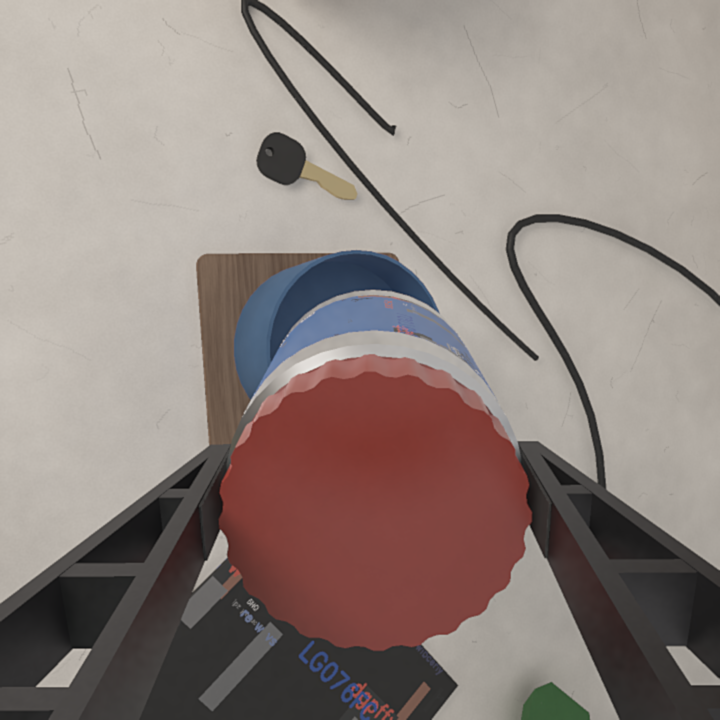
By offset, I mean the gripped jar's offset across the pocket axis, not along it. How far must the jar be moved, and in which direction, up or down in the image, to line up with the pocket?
13.7 mm up
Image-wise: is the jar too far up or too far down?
Too far down
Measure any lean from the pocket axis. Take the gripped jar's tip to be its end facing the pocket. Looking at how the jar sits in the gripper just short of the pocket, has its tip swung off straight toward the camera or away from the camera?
Its tip has swung 25° away from the camera.
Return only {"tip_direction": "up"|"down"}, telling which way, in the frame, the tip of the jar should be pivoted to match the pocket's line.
{"tip_direction": "down"}
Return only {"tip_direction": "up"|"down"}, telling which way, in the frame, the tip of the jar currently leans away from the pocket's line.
{"tip_direction": "up"}
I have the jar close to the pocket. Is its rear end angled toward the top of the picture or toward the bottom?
Bottom
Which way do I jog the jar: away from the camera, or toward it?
away
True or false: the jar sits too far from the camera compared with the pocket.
False
